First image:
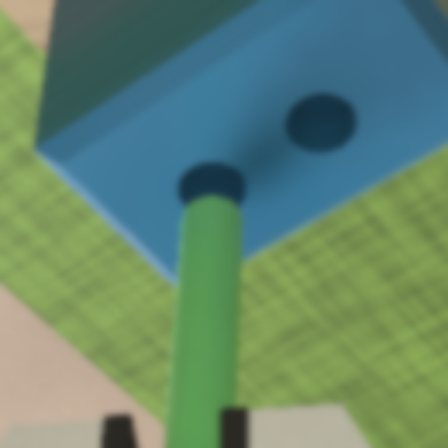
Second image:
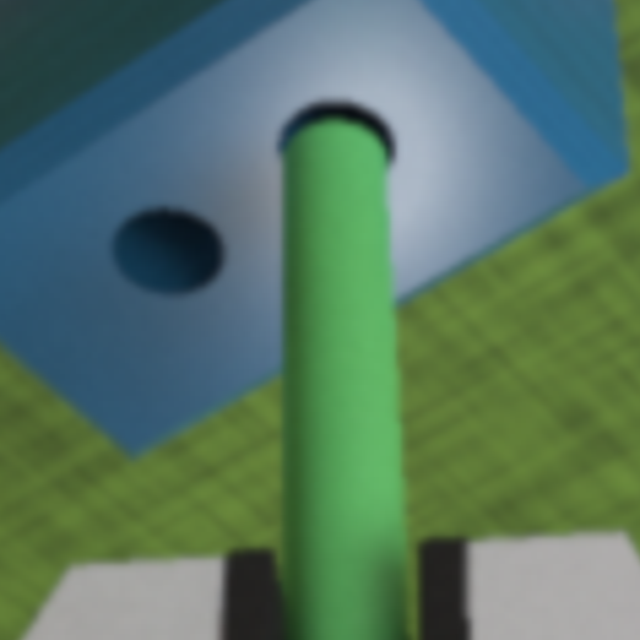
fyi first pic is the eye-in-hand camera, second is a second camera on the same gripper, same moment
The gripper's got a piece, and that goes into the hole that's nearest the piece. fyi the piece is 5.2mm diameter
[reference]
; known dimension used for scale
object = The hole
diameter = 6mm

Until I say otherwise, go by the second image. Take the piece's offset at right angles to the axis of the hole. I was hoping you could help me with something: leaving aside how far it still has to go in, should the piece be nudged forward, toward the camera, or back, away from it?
back

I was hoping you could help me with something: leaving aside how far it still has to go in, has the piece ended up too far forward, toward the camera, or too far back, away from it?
forward

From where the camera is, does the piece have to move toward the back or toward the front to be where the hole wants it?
back

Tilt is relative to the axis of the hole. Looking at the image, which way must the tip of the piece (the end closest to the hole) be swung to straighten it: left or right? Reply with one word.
right

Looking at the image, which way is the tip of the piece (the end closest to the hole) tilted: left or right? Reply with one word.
left
